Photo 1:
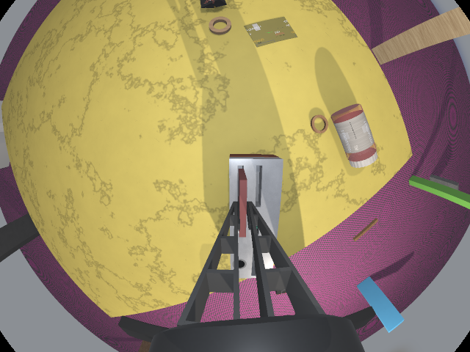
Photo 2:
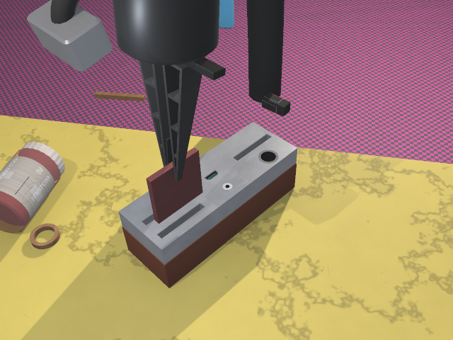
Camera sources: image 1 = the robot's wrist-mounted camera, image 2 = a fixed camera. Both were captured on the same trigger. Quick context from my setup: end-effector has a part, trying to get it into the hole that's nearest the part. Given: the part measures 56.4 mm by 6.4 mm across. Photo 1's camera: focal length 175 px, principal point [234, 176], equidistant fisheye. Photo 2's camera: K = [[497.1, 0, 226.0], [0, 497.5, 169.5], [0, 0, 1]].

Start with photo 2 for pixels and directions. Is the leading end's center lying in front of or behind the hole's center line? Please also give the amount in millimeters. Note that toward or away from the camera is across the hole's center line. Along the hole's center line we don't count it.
0.3 mm in front
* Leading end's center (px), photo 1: [240, 191]
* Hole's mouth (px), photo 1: [240, 187]
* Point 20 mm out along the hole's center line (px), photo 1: [240, 191]
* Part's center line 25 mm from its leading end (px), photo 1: [241, 198]
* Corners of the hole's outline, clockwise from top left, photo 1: [237, 165], [243, 165], [242, 207], [237, 207]
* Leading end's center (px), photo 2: [179, 206]
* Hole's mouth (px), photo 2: [181, 220]
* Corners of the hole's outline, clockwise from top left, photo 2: [157, 234], [199, 203], [204, 206], [161, 238]
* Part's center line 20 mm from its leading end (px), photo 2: [177, 192]
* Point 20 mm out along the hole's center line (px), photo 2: [179, 206]
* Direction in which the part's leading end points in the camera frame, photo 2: [0.03, 0.72, 0.69]
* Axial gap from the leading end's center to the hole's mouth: 21.3 mm
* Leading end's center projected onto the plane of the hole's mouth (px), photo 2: [181, 220]
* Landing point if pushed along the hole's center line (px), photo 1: [240, 187]
